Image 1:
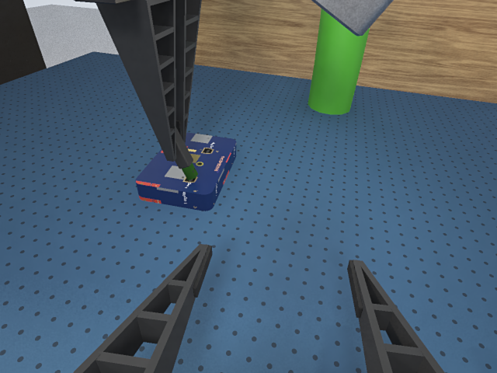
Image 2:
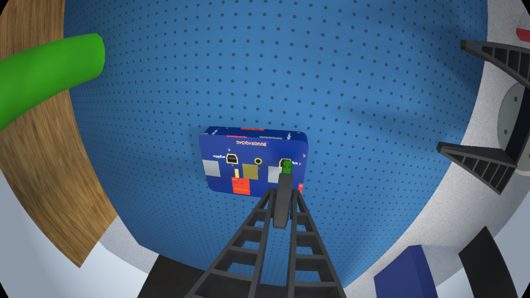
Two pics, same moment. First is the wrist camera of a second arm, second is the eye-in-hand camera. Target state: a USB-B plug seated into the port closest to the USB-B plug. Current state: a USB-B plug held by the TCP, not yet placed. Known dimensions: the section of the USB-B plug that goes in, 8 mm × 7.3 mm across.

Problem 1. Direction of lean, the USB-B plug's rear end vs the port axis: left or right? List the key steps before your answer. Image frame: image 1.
Tip at [193, 177]
20 mm back along its center line: [182, 156]
If it were straight, that would be at [191, 156]
The difference has a component of 9.8 px left
At about 1.3 px/mm, that's 9.8 / 1.3 = 7.5 mm
Its rear end leans asin(7.5 / 20) = 22° that way, so its tip points right
Answer: Left

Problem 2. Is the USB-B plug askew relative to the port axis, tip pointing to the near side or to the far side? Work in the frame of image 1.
Near side

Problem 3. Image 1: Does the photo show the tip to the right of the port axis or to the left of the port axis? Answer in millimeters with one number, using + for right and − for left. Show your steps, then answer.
Tip at [193, 177], port at [190, 178]
Gap along the axis ≈ 3.7 mm
Pushed straight in, it lands at [193, 180]
Its miss has a component of 2.9 px right
Scale that way ≈ 1.23 px/mm
Offset = 2.9 / 1.23 = 2.4 mm
Answer: 2.4

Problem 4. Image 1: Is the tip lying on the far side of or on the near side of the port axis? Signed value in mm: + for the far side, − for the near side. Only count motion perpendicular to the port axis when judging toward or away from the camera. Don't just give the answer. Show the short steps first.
Image 1: tip at [193, 177], port at [190, 178]
Image 2: tip at [287, 163], port at [285, 163]
Let g be the gap along the axis, d the offset away from image 1's camera, and s the offset to the right in image 1
s ≈ 2.3 mm
In image 1 it looks 1.3 mm out along the axis: 0.81 g + 0.59 d = 1.3
In image 2 it looks 1.7 mm across the axis (right is positive): -0.92 d - 0.39 s = 1.7
Solving: g = 3.7 mm, d = -2.8 mm
Answer: -2.8

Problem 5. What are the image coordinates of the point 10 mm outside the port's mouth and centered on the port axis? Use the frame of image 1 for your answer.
[189, 168]

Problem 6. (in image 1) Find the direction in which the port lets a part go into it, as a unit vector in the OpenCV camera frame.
[-0.04, 0.80, 0.60]

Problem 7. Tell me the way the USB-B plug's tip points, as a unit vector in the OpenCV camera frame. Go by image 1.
[0.37, 0.81, 0.46]

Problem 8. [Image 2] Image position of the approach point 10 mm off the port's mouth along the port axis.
[284, 170]

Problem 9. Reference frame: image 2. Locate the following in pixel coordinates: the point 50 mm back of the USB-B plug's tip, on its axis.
[279, 224]

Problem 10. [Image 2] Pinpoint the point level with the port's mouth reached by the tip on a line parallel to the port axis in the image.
[287, 160]

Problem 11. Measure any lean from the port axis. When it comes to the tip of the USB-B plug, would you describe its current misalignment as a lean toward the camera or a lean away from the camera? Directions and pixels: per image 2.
Toward

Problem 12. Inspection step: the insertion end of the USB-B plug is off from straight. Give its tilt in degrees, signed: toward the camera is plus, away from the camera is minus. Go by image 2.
25°
